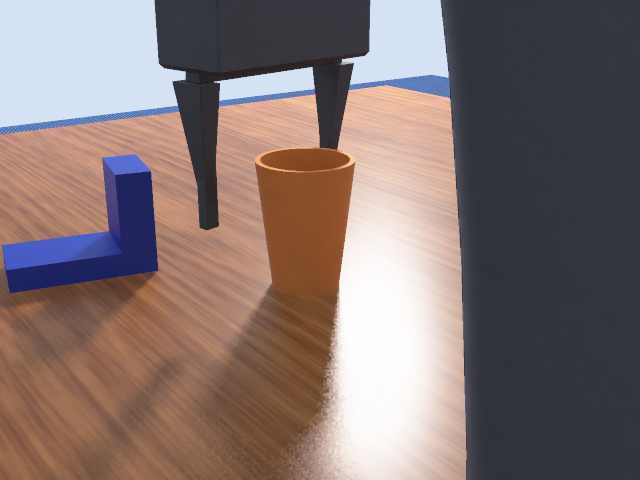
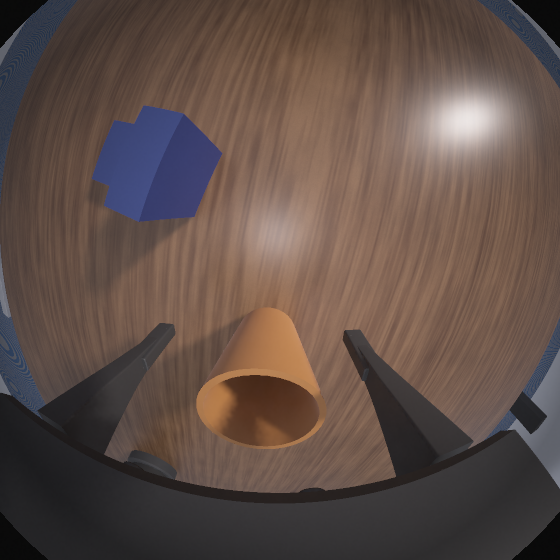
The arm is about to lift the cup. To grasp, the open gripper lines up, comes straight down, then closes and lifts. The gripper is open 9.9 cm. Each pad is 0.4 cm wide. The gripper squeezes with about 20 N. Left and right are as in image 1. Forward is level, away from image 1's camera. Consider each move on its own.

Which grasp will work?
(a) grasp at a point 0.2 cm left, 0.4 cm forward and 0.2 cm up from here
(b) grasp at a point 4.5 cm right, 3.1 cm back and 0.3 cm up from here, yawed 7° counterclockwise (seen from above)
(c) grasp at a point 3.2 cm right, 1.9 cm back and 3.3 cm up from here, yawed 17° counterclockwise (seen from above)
(c)
